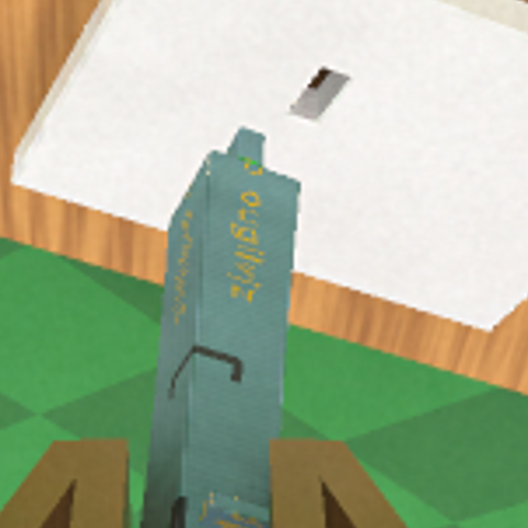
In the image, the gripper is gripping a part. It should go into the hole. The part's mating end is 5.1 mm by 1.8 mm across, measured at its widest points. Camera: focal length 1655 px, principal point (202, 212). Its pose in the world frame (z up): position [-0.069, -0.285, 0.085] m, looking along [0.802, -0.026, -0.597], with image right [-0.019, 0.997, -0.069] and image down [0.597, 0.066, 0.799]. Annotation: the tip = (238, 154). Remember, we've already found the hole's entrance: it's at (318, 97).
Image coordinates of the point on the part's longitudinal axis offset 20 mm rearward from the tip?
(219, 377)
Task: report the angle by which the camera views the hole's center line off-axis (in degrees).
49
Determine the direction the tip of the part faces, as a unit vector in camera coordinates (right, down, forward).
[0.07, -0.69, 0.72]
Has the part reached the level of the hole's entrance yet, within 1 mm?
no
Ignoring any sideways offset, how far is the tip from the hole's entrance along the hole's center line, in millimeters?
5.9 mm
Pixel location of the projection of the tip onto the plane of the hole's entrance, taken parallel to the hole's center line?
(242, 88)
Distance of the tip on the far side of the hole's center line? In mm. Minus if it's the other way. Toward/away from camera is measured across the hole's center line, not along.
-0.6
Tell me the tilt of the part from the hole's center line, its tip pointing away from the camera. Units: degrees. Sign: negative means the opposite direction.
9
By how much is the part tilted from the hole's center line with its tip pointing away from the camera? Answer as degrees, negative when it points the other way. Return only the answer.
9
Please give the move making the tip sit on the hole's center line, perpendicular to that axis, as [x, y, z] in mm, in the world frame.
[0.4, 5.4, 0.0]
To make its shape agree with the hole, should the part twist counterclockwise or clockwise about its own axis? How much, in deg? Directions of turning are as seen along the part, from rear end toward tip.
2° clockwise
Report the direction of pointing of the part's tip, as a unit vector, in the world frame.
[0.16, 0.01, -0.99]
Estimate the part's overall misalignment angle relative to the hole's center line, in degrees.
9
